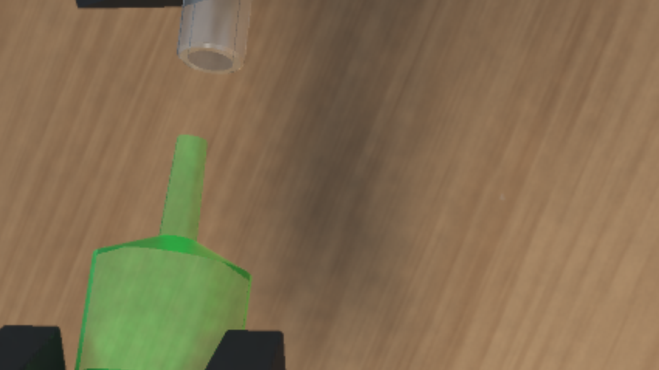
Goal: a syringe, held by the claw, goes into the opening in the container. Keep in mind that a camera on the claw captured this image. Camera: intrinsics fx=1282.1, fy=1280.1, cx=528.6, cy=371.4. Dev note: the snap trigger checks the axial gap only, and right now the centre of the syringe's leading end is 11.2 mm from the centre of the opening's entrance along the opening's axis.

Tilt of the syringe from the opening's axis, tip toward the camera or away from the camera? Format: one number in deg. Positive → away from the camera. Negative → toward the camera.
-6

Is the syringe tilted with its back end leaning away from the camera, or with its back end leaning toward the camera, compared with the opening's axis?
away

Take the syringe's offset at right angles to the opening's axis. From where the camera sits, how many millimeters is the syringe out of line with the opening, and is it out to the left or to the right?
0.9 mm, to the left

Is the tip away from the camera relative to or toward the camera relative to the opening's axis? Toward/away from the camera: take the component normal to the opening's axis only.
toward

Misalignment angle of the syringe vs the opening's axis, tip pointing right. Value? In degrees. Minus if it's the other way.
+1

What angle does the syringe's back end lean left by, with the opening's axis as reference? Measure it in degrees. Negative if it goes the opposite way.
+1

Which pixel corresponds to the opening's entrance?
(210, 60)

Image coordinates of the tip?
(192, 139)

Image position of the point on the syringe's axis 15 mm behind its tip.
(173, 270)

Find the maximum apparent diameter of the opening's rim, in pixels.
46 px

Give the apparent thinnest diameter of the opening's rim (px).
19 px

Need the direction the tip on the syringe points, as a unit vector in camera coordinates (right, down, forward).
[0.11, -0.99, 0.13]

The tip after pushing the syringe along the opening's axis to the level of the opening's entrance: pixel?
(203, 47)

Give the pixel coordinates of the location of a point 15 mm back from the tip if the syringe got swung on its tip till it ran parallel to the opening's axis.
(176, 267)
